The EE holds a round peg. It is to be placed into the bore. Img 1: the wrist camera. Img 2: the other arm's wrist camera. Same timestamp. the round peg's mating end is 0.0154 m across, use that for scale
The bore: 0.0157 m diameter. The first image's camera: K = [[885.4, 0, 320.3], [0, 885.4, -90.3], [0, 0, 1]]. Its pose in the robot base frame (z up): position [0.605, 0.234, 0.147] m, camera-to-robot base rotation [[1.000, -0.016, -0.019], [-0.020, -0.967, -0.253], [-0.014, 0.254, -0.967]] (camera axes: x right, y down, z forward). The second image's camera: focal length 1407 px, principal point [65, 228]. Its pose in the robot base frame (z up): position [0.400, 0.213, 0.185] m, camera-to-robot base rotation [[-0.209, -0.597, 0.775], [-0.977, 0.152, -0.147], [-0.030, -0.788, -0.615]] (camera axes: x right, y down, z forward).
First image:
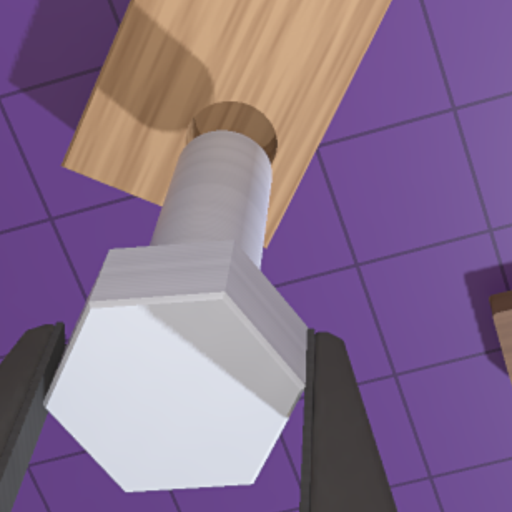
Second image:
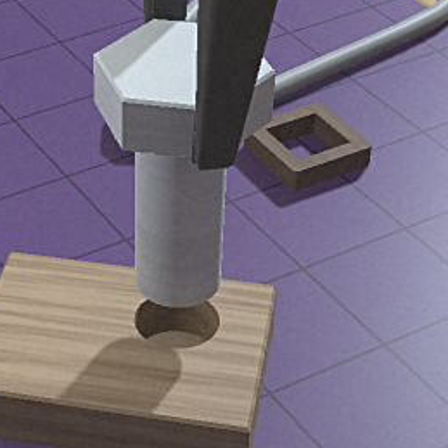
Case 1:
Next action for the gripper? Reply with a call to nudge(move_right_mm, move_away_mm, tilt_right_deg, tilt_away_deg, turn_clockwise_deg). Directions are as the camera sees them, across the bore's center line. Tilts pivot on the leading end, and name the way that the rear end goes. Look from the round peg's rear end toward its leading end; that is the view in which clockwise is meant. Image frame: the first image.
nudge(0.1, 0.0, 0, 0, 0)
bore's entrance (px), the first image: [231, 143]
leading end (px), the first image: [223, 174]
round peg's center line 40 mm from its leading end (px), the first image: [181, 361]
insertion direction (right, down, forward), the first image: [0.01, -0.25, 0.97]
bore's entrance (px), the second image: [176, 319]
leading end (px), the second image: [177, 279]
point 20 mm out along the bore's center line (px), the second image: [179, 234]
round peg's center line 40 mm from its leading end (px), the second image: [182, 90]
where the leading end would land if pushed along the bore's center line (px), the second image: [176, 320]
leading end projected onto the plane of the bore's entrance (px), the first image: [230, 142]
